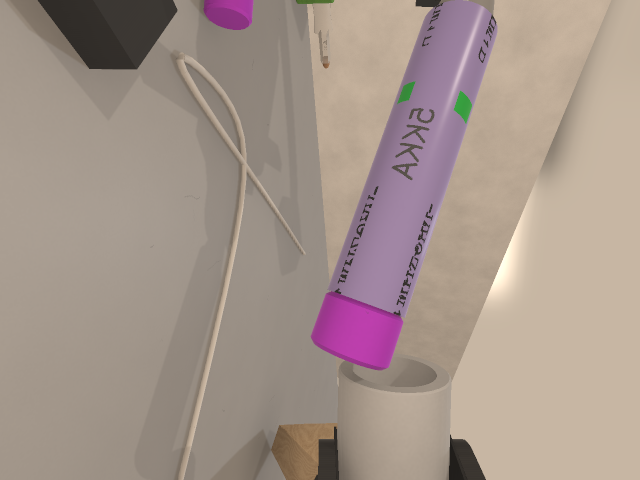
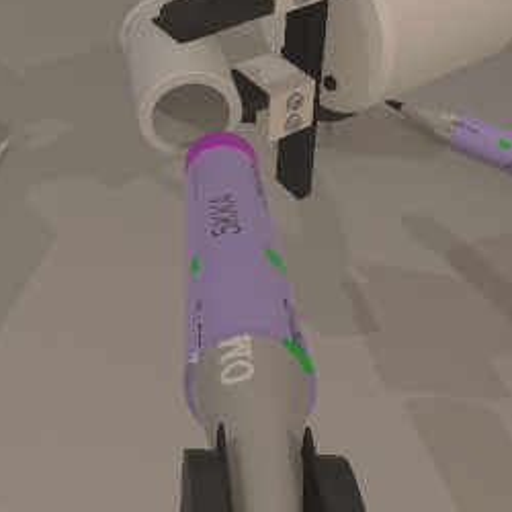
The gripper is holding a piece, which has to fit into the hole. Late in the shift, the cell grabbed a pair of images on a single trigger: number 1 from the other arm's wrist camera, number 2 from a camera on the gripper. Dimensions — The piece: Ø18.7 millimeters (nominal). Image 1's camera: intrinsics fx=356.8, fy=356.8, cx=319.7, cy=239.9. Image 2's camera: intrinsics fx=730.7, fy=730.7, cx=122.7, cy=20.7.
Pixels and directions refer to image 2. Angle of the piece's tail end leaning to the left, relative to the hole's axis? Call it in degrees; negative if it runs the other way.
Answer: 4
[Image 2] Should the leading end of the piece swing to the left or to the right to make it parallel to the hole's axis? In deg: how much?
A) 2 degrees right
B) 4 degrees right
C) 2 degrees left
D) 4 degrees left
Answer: D
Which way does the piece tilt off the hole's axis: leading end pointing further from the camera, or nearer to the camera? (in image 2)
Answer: further
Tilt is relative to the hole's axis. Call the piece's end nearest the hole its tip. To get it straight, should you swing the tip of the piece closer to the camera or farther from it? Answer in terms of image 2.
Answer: closer
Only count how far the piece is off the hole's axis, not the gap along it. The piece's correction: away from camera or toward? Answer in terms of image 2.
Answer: Toward the camera.
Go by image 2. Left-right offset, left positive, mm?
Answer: -4.2 mm
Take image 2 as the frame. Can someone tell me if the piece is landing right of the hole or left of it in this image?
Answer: It's landing right of it.
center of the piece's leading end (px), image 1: (347, 355)
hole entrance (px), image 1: (393, 369)
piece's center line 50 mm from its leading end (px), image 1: (415, 156)
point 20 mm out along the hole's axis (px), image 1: (395, 288)
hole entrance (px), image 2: (190, 116)
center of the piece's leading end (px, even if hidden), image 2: (221, 164)
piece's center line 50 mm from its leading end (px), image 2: (233, 261)
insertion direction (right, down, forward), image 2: [-0.07, -0.47, 0.88]
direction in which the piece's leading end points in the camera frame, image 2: [0.08, -0.17, 0.98]
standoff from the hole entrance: 5.7 mm
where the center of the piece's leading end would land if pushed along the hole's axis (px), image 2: (217, 151)
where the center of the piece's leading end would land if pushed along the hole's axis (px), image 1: (347, 379)
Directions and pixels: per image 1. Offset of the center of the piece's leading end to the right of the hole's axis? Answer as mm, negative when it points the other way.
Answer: -10.7
